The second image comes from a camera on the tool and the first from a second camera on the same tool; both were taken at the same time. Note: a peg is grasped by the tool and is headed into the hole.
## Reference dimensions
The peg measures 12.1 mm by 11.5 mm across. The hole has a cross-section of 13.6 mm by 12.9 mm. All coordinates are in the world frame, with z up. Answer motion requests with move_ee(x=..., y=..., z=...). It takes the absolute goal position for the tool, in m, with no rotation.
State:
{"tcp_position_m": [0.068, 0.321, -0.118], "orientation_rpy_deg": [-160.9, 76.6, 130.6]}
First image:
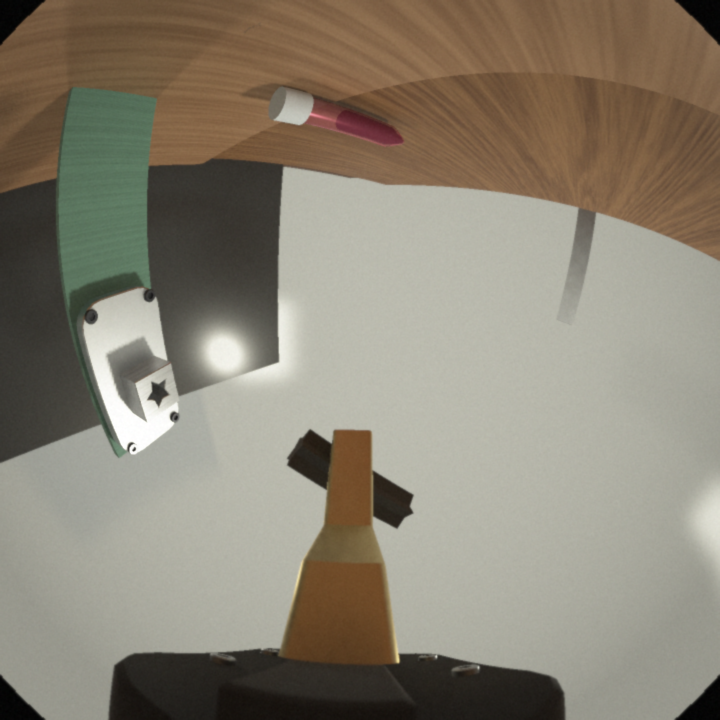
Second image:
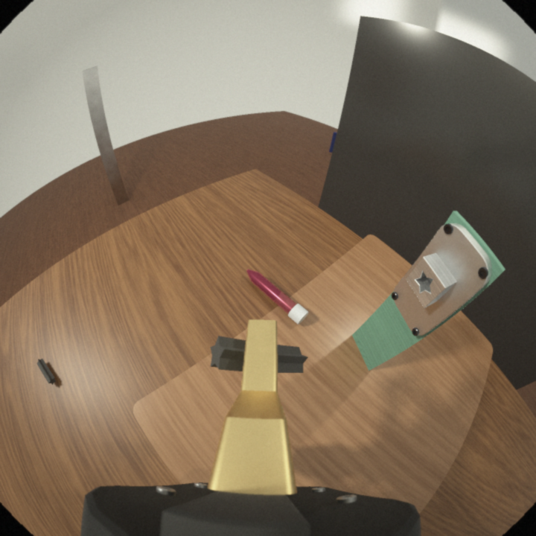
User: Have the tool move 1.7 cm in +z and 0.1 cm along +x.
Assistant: move_ee(x=0.069, y=0.321, z=-0.101)
